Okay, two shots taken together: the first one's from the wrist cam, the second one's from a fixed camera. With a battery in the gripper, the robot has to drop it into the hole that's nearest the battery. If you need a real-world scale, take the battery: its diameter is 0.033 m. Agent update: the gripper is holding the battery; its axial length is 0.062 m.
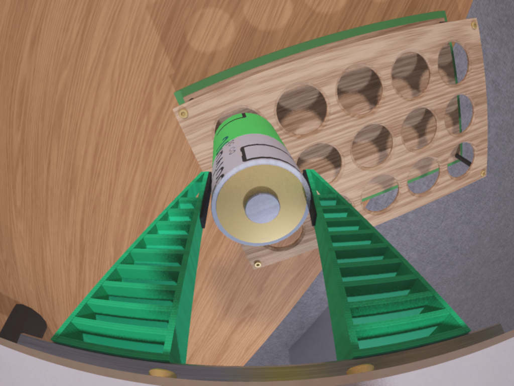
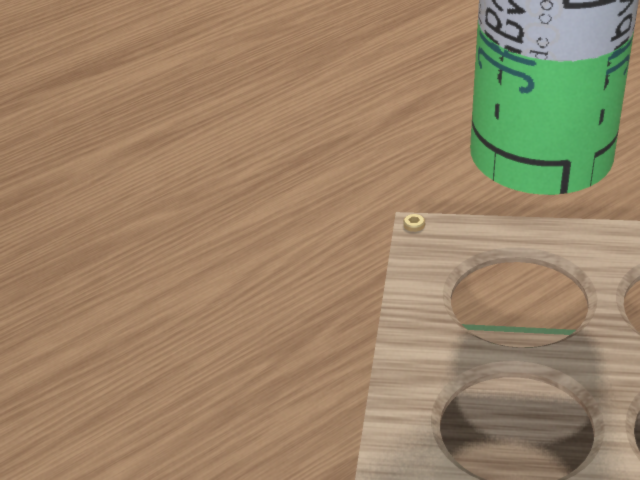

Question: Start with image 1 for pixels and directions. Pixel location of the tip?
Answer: (245, 144)
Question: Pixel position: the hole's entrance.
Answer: (241, 133)
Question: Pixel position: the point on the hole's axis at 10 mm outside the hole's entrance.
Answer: (241, 138)
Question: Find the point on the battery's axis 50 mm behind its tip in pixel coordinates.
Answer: (257, 190)
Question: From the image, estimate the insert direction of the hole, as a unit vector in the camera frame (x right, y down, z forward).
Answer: [-0.08, -0.48, 0.88]
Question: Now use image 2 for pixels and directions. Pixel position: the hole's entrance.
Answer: (519, 295)
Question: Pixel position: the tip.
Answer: (541, 152)
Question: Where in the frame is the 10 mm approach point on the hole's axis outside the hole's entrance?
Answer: (521, 264)
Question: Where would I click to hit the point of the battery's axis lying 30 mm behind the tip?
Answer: (553, 39)
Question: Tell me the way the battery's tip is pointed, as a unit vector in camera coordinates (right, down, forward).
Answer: [0.03, 0.76, 0.64]
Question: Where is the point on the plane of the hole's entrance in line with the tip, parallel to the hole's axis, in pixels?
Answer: (533, 281)
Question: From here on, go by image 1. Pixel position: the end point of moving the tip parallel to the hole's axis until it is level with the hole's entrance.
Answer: (242, 124)
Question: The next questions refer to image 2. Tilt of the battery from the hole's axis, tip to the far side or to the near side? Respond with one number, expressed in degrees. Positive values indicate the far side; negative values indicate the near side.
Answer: 1
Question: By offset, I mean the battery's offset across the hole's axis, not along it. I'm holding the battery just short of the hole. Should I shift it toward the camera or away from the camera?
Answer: I should shift it toward the camera.
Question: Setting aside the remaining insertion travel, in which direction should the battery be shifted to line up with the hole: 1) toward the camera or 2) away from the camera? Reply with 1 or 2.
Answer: 1
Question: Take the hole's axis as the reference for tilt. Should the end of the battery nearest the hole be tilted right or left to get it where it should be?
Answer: right
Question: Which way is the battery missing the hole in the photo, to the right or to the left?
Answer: It's missing it to the right.
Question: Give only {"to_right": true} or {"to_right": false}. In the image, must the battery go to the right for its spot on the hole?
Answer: {"to_right": false}
